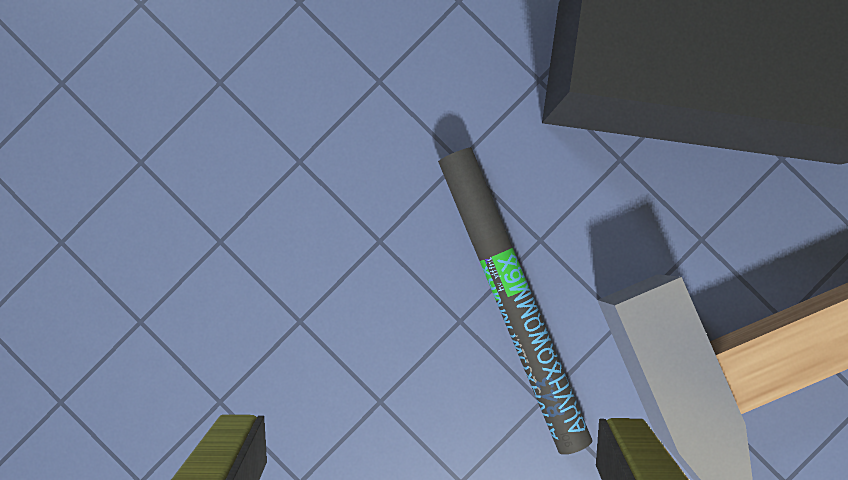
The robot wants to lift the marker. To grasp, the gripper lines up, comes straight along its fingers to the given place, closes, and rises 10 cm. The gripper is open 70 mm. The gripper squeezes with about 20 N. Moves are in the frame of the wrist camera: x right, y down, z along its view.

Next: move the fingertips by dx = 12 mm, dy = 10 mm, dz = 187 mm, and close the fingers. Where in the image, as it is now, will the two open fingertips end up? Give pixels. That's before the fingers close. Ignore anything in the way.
(379, 347) and (523, 348)

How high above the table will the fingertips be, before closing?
-20 mm

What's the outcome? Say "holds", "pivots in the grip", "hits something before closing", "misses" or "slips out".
hits something before closing

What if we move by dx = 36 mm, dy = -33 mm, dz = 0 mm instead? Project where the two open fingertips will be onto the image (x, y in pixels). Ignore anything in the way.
(433, 284) and (765, 287)

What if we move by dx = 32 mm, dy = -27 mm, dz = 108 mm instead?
(419, 281) and (608, 282)
